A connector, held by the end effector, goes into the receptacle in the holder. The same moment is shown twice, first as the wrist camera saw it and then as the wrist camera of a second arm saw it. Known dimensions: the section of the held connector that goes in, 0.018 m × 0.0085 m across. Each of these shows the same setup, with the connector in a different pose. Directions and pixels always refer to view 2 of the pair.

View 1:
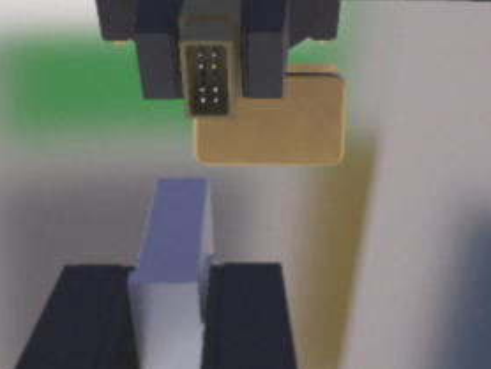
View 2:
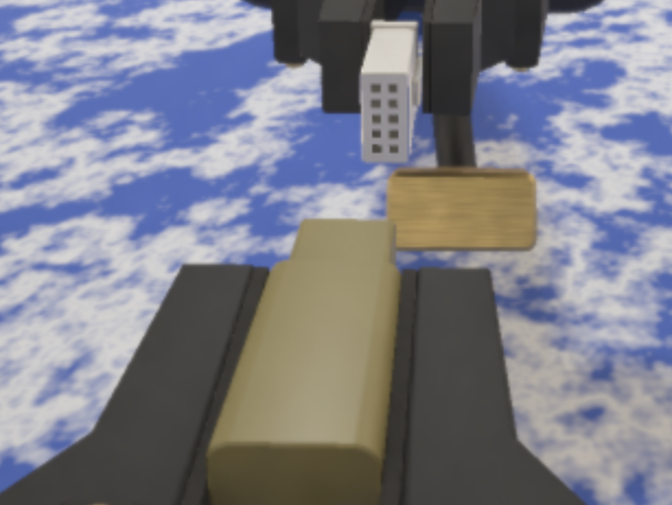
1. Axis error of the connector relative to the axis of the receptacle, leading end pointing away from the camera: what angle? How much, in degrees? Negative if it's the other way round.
0

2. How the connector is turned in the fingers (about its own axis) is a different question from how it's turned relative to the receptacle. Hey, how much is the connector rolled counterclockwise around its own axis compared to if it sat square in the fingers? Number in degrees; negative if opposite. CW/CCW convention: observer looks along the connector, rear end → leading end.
0

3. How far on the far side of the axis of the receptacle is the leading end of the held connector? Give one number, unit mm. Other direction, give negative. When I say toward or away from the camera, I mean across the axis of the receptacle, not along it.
0.0

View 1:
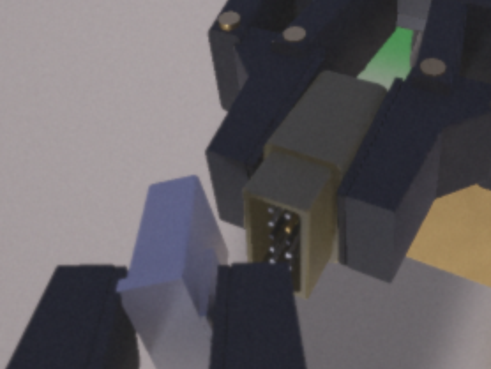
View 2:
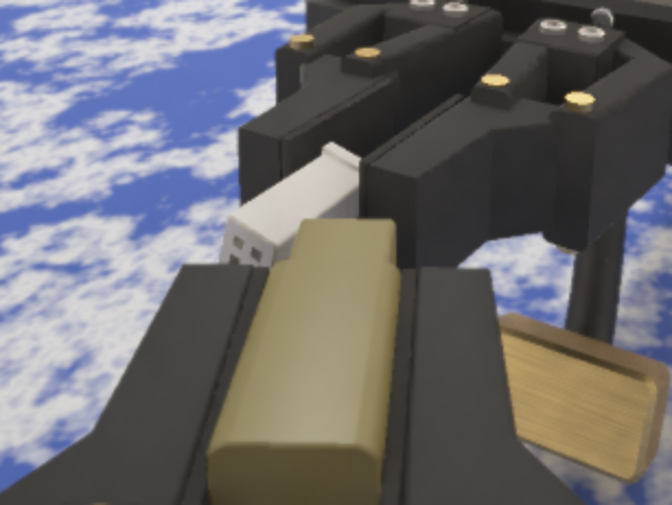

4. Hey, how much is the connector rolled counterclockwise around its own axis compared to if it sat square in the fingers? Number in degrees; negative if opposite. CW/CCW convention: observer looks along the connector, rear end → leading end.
15

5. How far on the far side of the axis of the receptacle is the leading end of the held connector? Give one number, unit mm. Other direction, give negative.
5.8

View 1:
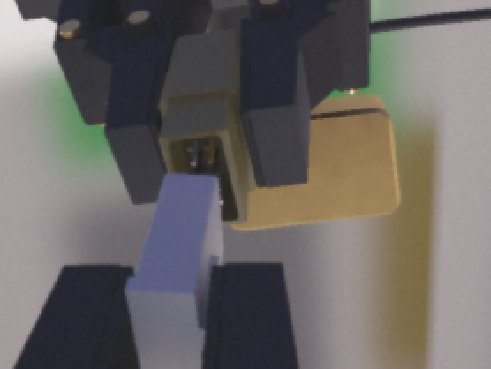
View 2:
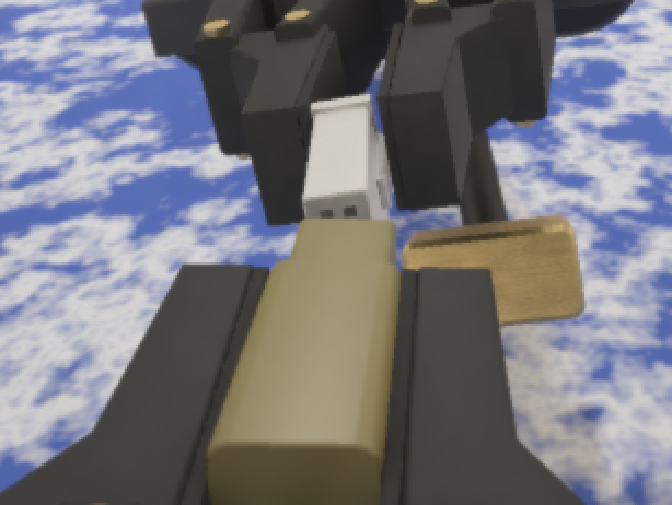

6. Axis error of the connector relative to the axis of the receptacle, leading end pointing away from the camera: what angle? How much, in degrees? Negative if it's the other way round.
3

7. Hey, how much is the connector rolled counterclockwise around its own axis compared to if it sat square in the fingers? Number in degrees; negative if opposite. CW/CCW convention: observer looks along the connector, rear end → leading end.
0

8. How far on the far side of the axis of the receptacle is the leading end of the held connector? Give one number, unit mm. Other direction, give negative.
-1.0

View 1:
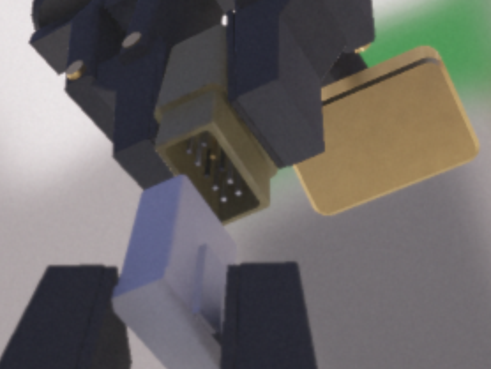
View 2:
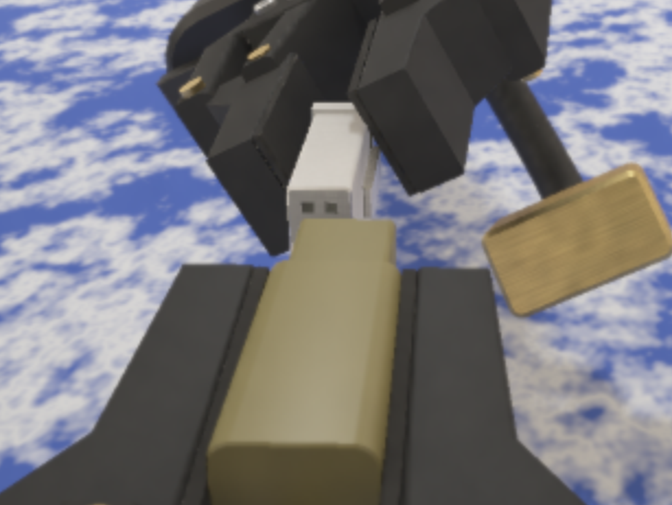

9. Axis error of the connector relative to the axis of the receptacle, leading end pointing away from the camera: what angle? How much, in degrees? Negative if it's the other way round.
0

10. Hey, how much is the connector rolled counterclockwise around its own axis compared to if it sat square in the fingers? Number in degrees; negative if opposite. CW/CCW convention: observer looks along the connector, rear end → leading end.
27

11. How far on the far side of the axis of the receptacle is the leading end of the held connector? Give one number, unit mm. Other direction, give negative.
-0.3

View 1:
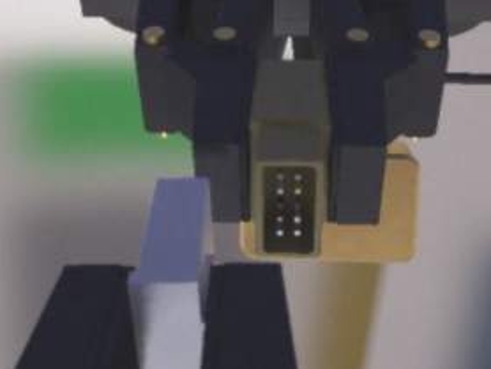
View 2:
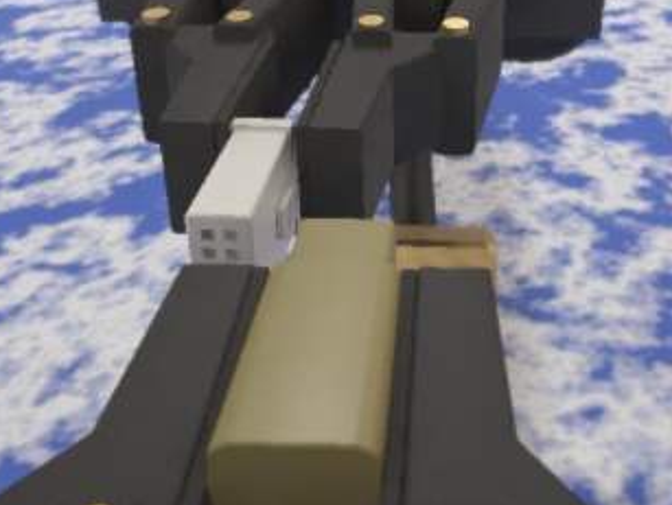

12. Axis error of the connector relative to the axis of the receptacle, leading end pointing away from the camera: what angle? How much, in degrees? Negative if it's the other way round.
3

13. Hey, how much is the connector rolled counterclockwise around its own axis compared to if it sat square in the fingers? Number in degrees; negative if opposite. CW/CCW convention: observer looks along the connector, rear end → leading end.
0

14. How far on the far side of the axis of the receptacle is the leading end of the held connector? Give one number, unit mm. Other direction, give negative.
5.5
